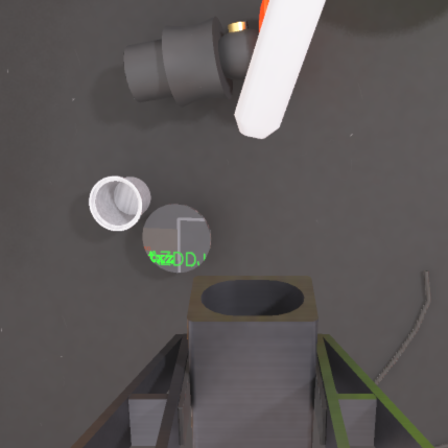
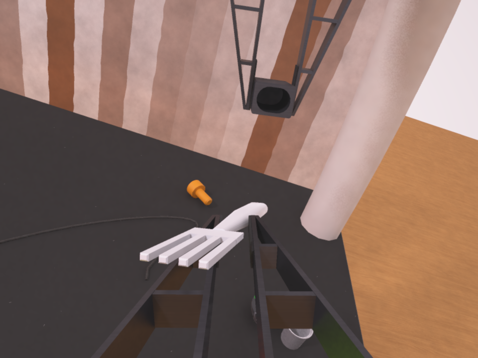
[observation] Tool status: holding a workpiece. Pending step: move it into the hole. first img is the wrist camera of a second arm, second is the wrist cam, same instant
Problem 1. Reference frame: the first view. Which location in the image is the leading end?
(252, 132)
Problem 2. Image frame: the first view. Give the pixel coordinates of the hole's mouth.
(252, 297)
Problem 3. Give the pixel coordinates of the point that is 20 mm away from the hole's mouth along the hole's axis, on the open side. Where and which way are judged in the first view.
(252, 196)
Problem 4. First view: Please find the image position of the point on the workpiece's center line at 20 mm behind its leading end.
(276, 63)
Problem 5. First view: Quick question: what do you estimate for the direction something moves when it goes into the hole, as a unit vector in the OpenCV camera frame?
[0.00, 0.90, 0.43]
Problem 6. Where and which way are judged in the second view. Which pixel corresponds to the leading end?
(258, 207)
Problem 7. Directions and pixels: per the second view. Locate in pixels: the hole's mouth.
(273, 100)
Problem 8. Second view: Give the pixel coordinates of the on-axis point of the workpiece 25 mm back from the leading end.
(250, 213)
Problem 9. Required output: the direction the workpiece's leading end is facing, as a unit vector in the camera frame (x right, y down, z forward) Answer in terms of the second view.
[0.24, -0.04, 0.97]
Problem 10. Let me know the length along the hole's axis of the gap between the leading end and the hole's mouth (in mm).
15.3
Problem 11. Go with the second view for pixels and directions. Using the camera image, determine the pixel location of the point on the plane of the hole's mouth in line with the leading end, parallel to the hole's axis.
(257, 197)
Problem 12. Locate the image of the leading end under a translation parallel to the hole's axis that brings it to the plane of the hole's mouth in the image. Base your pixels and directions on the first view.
(252, 189)
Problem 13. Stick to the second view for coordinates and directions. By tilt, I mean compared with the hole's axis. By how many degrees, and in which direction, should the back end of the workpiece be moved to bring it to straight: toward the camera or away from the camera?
22°, away from the camera
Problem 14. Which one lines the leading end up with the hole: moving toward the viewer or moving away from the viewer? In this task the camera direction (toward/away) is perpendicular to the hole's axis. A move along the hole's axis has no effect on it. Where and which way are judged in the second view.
toward
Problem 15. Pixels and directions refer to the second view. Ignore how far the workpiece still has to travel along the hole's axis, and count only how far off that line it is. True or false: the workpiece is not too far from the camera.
False
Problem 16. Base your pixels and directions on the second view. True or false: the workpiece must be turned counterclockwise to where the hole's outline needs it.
False
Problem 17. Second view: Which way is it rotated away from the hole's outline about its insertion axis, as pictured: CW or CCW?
CCW
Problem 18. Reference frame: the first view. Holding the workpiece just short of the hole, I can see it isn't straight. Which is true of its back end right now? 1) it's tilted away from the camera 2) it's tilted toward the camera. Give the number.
2
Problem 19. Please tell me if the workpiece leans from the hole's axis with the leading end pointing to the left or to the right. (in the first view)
left
